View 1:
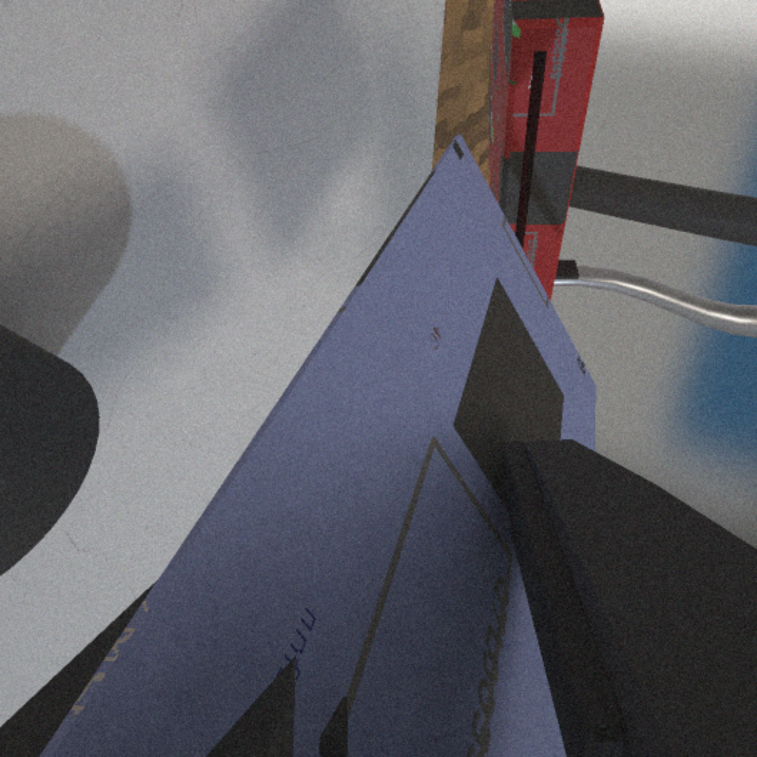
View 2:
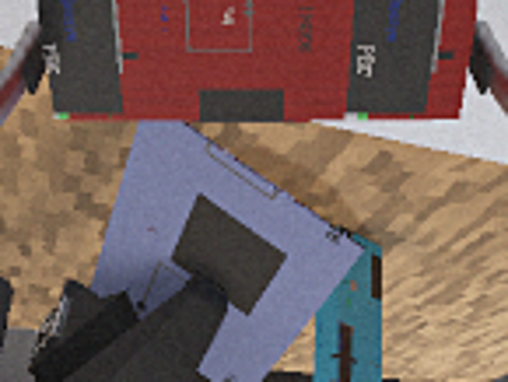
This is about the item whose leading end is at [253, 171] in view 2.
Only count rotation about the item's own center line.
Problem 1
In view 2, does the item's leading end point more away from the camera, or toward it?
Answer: Toward

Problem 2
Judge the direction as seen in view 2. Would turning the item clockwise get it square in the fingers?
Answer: No
